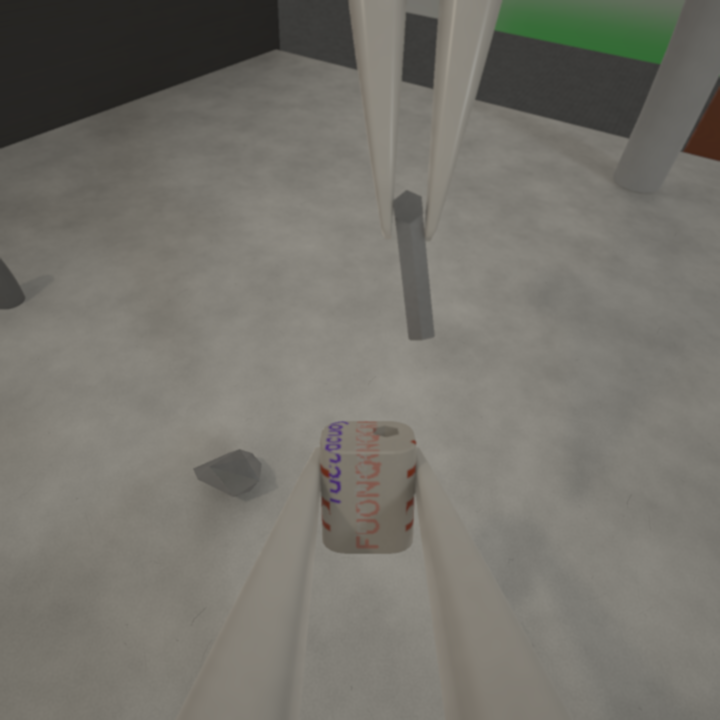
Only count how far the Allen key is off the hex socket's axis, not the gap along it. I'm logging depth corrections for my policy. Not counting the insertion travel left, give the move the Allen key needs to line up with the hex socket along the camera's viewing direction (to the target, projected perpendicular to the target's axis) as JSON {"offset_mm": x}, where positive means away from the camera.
{"offset_mm": 8.6}
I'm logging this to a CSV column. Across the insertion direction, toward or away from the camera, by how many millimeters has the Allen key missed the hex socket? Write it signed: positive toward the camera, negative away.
8.6
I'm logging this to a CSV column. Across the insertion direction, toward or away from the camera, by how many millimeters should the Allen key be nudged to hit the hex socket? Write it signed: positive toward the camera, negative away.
-8.6
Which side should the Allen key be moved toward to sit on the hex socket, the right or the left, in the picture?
left
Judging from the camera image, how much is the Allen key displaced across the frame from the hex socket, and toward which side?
9.1 mm toward the right
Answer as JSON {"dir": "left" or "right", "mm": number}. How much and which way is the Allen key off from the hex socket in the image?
{"dir": "right", "mm": 9.1}
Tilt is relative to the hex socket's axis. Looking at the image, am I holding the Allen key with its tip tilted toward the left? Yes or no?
No
